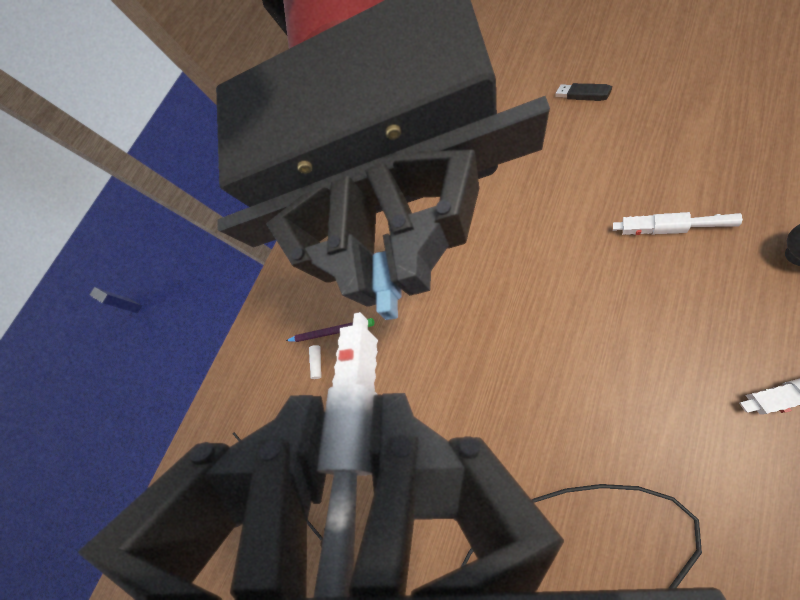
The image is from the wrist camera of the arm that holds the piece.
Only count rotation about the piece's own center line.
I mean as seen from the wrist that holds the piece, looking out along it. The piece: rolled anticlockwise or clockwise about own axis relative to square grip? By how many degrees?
Anticlockwise, 22°
